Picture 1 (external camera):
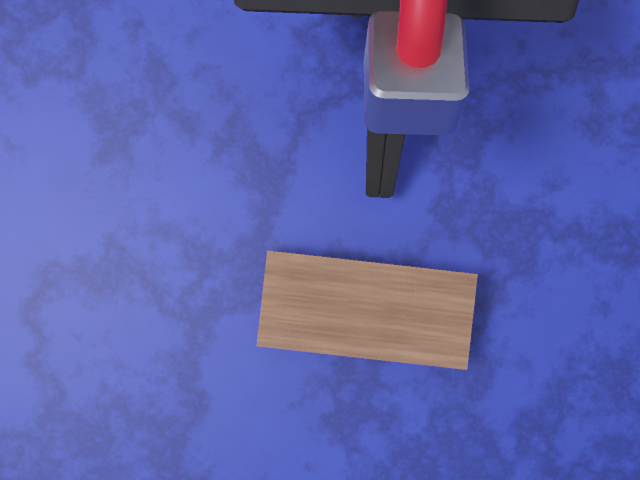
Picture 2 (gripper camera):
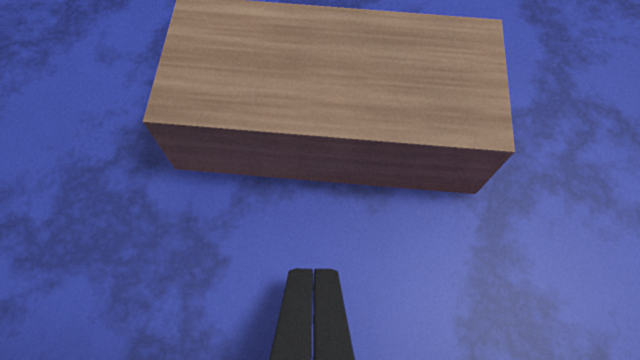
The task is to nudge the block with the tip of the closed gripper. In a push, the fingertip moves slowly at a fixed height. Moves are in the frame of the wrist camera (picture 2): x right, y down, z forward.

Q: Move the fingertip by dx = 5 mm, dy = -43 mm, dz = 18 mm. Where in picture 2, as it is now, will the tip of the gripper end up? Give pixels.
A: (330, 124)

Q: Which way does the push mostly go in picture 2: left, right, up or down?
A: up

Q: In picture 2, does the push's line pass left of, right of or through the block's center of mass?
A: Through it

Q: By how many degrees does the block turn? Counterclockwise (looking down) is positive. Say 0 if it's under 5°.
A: 0

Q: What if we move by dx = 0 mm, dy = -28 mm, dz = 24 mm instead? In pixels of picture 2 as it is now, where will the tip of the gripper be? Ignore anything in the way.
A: (314, 170)

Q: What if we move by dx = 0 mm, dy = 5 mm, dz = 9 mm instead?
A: (313, 283)

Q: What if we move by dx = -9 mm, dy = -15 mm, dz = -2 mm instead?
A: (278, 218)
